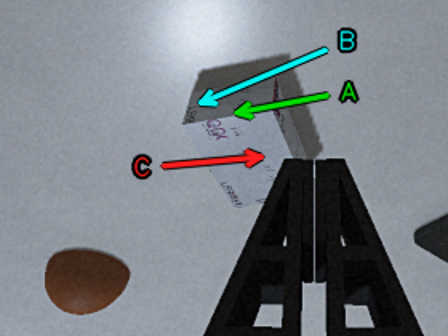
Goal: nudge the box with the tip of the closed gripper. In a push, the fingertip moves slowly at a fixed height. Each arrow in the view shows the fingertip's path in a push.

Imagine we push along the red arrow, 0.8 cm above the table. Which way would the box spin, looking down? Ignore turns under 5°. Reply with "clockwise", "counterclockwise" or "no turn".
counterclockwise
